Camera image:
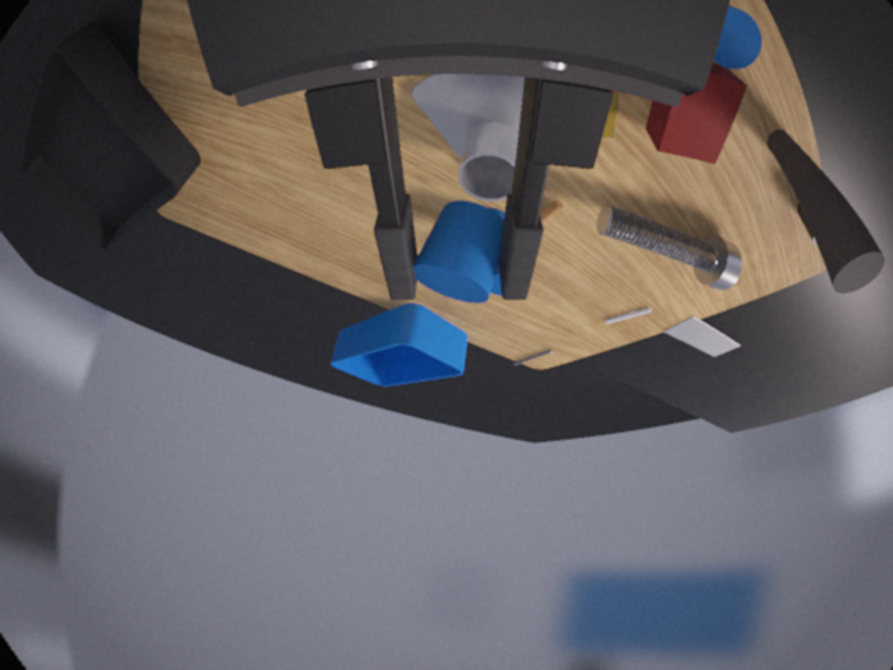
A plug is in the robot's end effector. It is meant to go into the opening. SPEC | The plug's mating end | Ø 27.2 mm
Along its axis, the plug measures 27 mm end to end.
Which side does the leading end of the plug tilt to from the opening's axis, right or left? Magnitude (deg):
12° right
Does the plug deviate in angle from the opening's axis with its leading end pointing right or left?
right
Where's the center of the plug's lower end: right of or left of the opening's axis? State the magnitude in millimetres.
4.2 mm left
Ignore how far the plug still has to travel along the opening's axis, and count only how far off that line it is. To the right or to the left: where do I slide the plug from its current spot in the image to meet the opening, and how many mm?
To the right, 4.2 mm
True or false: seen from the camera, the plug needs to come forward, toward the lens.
False
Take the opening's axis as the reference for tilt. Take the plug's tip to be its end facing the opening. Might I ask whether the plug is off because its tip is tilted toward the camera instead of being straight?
Yes
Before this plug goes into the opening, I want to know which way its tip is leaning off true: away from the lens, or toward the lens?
Toward the lens
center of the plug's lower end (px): (474, 221)
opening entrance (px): (489, 178)
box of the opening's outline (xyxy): [461, 155, 518, 199]
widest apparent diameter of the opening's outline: 57 px
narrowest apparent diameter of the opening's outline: 43 px
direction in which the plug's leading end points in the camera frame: [0.34, -0.92, 0.18]
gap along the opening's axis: 44.5 mm
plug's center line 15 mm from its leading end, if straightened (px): (470, 252)
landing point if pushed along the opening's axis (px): (483, 155)
